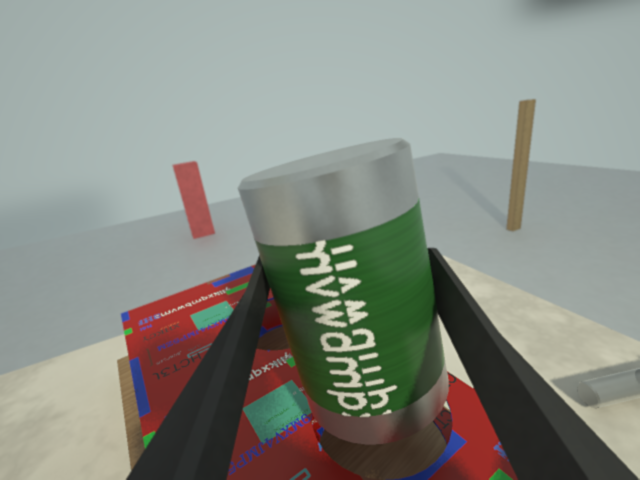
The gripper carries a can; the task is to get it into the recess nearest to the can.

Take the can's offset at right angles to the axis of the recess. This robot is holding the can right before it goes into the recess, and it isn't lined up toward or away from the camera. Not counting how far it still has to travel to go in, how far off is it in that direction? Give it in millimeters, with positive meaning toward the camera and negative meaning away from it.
+0.9 mm
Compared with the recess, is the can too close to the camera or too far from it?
Too close
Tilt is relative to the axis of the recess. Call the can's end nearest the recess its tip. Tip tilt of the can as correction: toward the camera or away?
As correction, the tip should be tilted 3° away from the camera.
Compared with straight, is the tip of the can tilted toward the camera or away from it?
The tip is tilted 3° toward the camera.
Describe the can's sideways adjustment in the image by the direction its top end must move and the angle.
Right, 8°
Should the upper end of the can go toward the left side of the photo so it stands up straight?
No
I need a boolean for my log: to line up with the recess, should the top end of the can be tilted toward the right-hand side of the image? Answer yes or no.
yes
